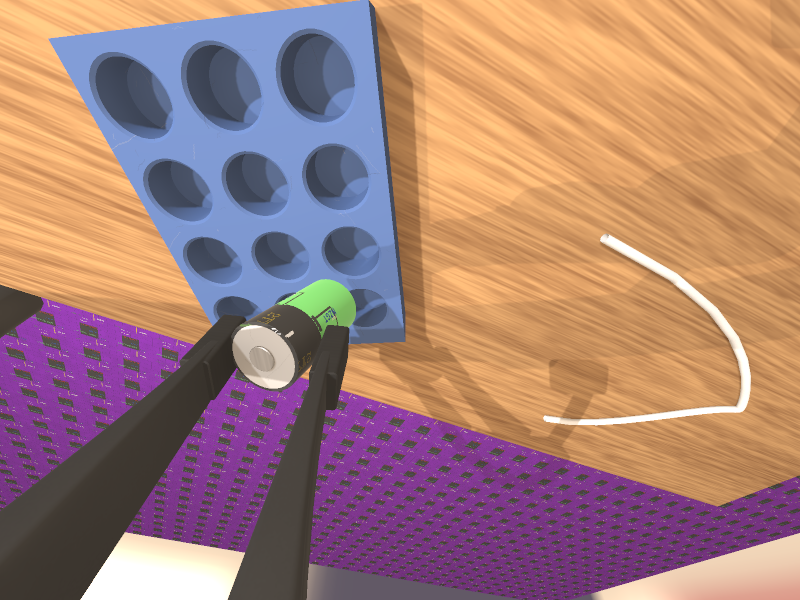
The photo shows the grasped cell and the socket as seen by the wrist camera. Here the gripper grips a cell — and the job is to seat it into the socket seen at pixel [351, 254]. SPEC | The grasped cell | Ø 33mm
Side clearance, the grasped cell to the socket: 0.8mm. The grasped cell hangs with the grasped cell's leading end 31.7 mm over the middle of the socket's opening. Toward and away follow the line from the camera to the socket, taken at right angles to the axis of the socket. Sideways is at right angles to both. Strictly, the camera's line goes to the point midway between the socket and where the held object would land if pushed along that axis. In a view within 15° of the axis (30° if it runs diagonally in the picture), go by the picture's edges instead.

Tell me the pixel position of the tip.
[330, 306]
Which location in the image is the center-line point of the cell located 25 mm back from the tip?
[307, 323]
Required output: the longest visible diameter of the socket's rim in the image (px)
56
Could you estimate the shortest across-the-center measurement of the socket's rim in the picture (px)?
47
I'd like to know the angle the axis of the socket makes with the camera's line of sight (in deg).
30.5
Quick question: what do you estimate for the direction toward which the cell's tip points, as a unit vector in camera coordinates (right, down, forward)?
[0.26, -0.34, 0.90]
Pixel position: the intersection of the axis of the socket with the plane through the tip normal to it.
[343, 282]
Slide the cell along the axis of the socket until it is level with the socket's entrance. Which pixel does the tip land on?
[339, 276]
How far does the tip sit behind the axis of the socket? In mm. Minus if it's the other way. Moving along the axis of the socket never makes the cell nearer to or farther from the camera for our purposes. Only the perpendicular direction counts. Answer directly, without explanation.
+19.1
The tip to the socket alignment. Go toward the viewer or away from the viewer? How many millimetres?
19.1 mm toward
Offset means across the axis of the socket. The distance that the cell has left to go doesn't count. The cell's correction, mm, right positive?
3.1 mm
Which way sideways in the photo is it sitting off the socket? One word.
left
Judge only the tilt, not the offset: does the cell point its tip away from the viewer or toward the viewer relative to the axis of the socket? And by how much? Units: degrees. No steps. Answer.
10.6 deg away
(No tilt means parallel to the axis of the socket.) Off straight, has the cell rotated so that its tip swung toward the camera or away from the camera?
Away from the camera
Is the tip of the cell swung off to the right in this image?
Yes.
